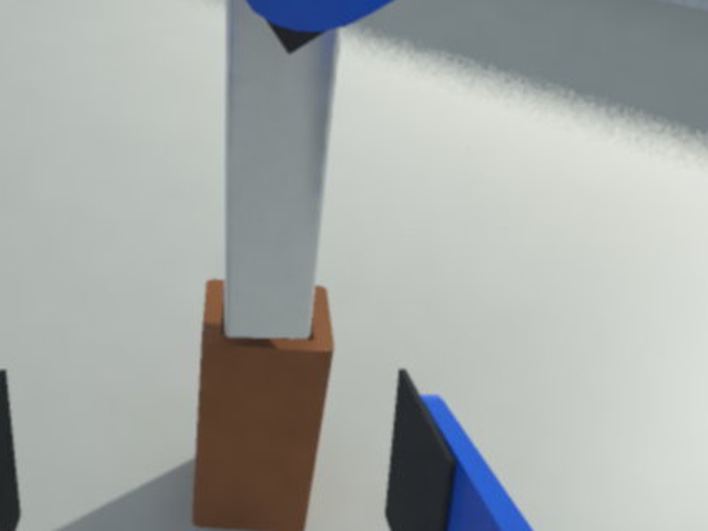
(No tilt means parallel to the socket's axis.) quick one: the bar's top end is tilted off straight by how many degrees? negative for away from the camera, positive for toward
+12°
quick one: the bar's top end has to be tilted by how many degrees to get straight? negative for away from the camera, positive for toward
-12°
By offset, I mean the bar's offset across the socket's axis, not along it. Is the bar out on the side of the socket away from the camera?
No
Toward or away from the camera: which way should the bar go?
Away from the camera
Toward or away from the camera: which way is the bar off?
Toward the camera
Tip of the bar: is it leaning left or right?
Right.
